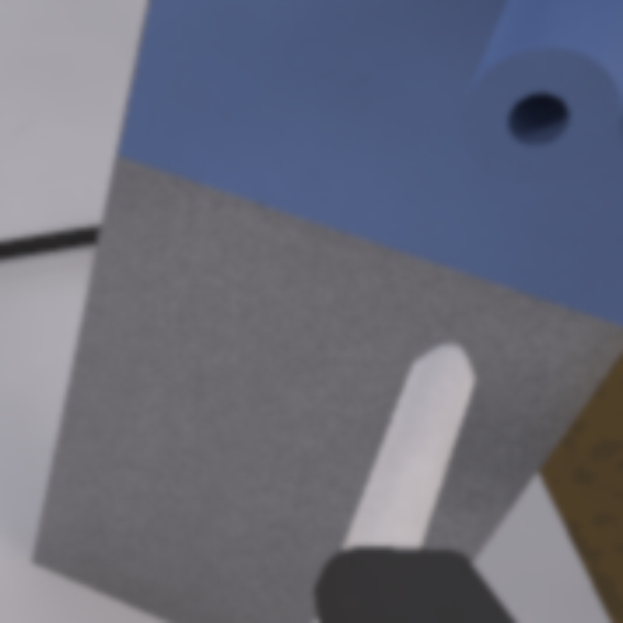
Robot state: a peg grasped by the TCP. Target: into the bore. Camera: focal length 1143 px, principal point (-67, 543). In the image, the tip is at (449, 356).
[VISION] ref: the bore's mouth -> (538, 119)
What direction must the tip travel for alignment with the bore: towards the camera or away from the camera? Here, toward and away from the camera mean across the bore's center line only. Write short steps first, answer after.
Tip at (449, 356), bore at (538, 119)
Gap along the axis ≈ 34.3 mm
Pushed straight in, it lands at (525, 140)
Its miss has a component of 22.6 px away from the camera
Scale that way ≈ 10.78 px/mm
Offset = 22.6 / 10.78 = 2.1 mm
=> Towards
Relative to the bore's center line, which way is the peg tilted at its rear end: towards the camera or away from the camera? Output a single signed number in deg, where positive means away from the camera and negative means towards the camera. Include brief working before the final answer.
Tip at (449, 356)
20 mm back along its center line: (386, 535)
If it were straight, that would be at (386, 535)
The difference has a component of 0.0 px away from the camera
At about 10.84 px/mm, that's 0.0 / 10.84 = 0.0 mm
Its rear end leans asin(0.0 / 20) = 0° that way
=> 0
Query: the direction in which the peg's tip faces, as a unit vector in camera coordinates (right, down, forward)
[0.46, -0.68, 0.57]
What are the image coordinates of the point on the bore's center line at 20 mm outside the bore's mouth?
(498, 234)
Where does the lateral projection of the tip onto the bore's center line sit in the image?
(463, 336)
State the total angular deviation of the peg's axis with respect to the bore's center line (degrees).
0
